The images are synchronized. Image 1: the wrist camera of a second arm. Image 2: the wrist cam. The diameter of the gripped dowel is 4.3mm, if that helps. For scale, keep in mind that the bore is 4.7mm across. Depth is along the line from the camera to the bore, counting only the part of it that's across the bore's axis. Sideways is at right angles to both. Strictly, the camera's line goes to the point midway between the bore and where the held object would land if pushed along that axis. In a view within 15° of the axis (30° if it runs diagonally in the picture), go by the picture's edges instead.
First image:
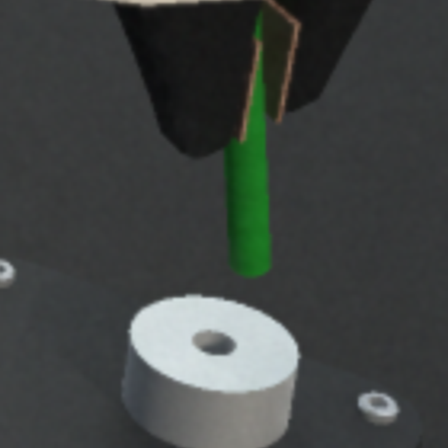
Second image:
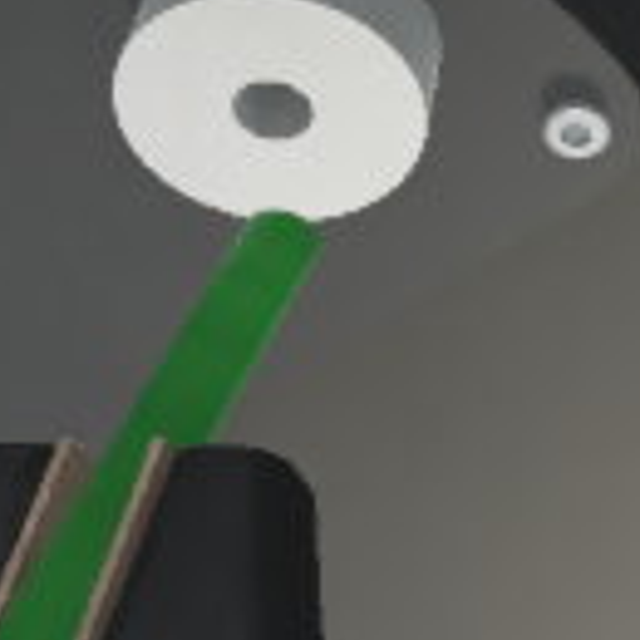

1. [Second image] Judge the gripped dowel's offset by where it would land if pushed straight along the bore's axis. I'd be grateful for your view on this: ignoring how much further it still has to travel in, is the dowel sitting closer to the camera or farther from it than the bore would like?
farther
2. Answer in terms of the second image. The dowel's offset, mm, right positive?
2.4 mm
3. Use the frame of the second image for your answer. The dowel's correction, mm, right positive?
-2.4 mm
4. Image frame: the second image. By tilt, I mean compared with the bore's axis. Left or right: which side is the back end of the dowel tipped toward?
Left
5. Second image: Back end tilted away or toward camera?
away
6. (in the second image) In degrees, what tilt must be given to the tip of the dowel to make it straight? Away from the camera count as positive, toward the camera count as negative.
+6°
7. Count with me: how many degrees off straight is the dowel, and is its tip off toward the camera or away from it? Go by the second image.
6 degrees, toward the camera.
